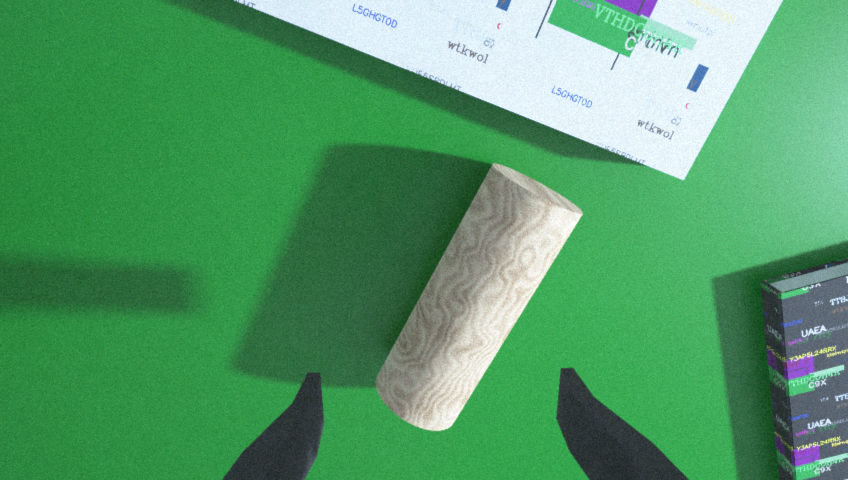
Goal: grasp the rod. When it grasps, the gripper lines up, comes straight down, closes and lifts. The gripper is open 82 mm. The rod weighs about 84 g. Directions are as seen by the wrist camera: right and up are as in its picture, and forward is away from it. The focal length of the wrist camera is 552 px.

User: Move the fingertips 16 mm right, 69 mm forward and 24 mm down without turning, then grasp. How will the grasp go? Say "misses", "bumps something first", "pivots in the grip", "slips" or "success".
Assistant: slips

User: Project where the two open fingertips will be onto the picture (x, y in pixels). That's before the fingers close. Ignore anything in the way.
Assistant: (384, 407) and (557, 404)
